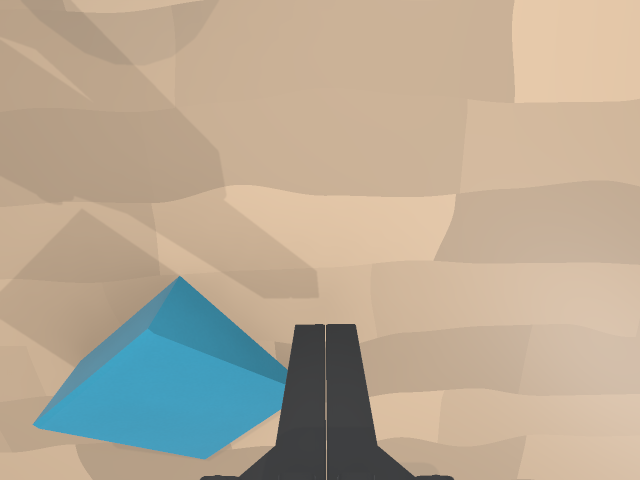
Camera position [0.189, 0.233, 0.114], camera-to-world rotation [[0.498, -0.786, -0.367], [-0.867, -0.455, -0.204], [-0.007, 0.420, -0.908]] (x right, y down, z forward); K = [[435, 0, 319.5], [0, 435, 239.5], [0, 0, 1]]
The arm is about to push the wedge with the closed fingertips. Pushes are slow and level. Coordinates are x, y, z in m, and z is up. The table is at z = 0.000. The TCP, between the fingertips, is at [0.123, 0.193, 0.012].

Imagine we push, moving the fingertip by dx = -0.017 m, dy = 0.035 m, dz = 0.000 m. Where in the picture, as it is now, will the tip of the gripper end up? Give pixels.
[188, 328]

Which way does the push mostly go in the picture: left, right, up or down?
left

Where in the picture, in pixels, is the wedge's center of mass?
[168, 379]

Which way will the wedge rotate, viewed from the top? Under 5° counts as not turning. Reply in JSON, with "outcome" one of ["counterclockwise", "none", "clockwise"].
{"outcome": "counterclockwise"}
